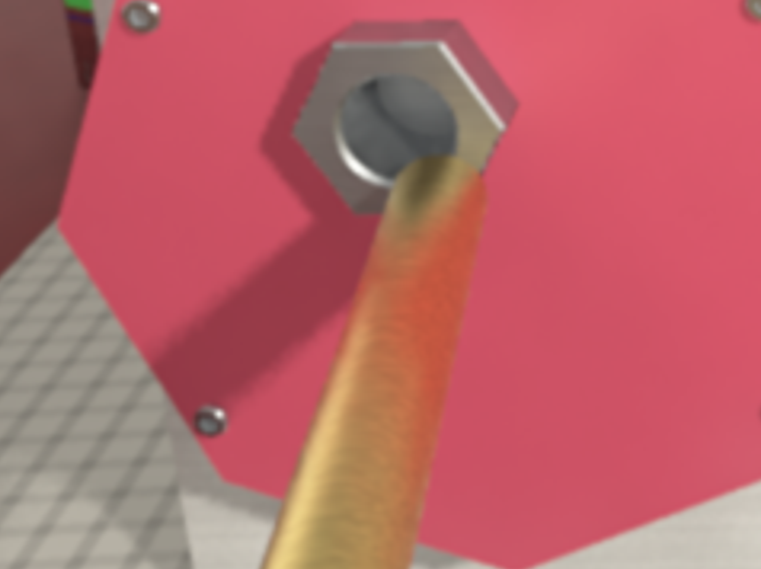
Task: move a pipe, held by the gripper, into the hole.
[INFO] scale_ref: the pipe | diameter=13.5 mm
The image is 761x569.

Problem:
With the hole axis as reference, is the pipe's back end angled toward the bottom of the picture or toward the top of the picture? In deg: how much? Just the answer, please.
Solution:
up, 1°

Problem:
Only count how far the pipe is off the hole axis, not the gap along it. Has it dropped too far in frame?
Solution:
Yes

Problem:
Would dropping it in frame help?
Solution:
No
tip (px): [439, 197]
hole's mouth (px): [396, 131]
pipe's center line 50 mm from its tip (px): [388, 382]
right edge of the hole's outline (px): [454, 131]
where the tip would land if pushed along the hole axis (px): [442, 194]
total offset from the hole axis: 11.4 mm
